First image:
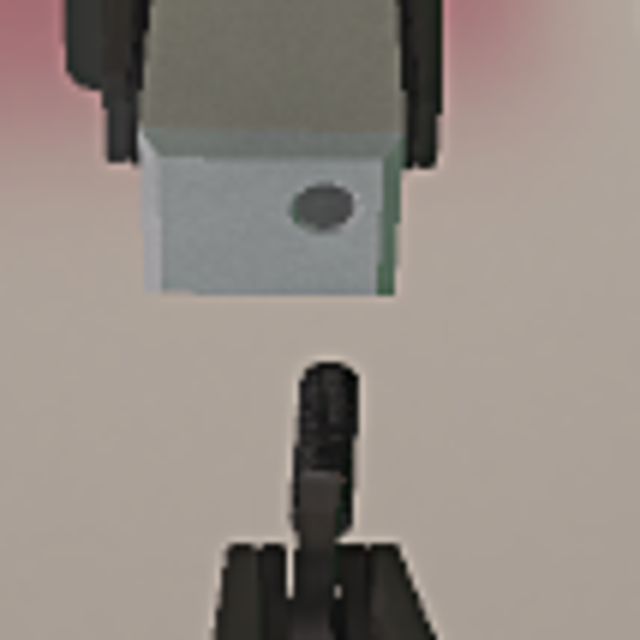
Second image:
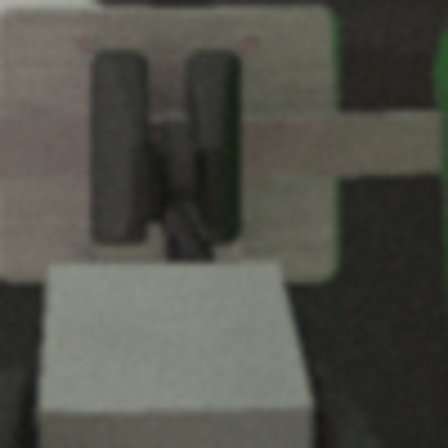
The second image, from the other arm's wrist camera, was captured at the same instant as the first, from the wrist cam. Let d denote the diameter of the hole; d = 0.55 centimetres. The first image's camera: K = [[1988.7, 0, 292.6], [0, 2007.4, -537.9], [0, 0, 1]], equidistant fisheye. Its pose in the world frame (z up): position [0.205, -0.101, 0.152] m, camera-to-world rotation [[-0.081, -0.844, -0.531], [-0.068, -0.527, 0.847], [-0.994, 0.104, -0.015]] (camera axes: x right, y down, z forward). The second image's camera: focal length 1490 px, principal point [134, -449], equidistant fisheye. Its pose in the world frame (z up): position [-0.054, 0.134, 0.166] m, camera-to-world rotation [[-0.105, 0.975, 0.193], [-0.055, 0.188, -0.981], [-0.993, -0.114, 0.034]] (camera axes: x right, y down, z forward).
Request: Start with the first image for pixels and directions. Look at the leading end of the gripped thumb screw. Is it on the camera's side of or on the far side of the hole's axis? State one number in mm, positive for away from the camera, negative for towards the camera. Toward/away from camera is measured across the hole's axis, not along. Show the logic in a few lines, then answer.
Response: Leading end at [330, 379], hole at [325, 209]
Gap along the axis ≈ 21.0 mm
Pushed straight in, it lands at [327, 209]
Its miss has a component of 0.0 px towards the camera
Scale that way ≈ 8.07 px/mm
Offset = 0.0 / 8.07 = 0.0 mm
Final answer: 0.0
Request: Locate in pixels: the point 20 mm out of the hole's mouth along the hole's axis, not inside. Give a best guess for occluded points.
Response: [328, 370]
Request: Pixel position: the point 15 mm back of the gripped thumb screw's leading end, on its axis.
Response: [320, 521]
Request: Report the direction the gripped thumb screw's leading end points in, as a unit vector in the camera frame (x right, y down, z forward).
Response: [0.06, -0.38, 0.92]
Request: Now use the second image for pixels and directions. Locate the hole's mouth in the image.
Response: [207, 358]
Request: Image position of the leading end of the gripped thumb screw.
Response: [197, 271]
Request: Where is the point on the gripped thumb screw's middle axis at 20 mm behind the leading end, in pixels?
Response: [180, 201]
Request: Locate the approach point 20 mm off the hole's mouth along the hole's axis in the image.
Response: [197, 275]
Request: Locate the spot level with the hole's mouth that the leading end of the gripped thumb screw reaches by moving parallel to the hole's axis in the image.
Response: [209, 358]
